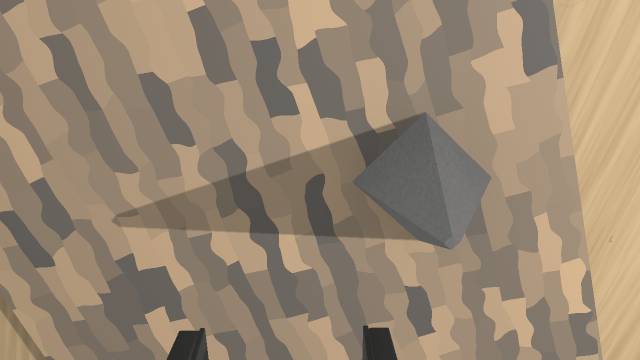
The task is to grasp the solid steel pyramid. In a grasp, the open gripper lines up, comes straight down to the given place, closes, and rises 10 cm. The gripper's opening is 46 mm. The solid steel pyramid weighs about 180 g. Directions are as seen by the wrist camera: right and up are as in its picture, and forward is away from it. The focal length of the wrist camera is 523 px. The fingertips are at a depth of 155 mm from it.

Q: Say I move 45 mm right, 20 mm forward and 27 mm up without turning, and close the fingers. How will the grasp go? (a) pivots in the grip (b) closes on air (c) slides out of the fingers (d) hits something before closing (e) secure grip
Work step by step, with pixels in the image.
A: Open fingertips: (356, 248) and (493, 246)
Their height above the table: 29 mm
Way in: clear.
The fingers overlap it by 13 mm from their tips.
They meet a corner or a slope.
That's too steep for friction to hold.
Answer: c

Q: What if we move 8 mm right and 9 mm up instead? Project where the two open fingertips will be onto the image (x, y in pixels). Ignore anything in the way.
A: (233, 317) and (388, 314)

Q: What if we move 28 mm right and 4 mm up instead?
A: (302, 333) and (456, 331)
